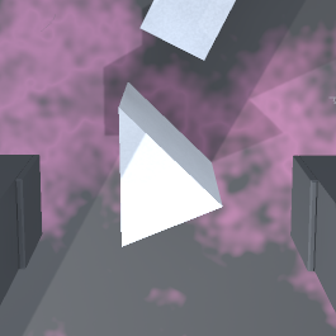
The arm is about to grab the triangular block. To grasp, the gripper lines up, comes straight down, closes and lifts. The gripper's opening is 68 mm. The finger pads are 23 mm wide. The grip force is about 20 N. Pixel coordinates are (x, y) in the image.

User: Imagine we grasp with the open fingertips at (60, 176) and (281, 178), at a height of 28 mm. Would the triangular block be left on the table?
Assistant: No.
